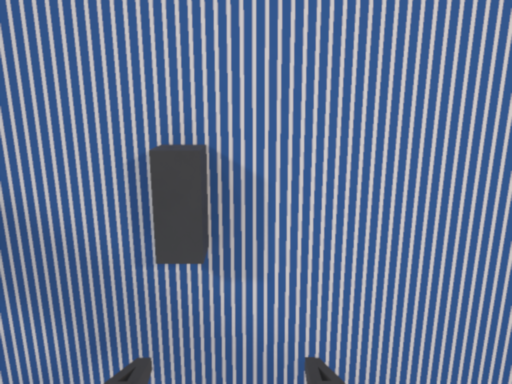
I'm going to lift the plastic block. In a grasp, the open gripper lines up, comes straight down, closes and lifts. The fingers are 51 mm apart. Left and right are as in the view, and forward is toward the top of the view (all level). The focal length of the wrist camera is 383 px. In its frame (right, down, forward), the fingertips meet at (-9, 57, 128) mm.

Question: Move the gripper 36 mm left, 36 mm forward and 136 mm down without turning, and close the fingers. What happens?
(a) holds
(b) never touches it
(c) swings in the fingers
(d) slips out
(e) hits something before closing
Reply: a

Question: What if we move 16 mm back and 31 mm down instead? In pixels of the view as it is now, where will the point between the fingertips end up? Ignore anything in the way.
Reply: (234, 347)

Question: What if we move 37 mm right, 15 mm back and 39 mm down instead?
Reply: (320, 333)

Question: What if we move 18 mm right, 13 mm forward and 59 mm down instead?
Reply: (274, 255)

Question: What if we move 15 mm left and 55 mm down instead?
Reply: (203, 285)

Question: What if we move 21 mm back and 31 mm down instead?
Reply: (234, 357)

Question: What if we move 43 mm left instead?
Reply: (100, 362)

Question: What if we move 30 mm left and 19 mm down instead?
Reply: (152, 330)
